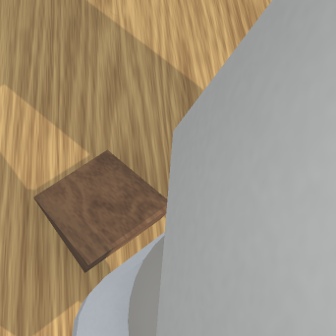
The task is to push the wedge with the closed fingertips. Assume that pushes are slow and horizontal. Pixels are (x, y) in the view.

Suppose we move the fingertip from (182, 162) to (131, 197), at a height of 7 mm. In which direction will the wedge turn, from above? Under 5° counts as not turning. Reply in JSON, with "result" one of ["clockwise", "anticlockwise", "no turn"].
{"result": "no turn"}
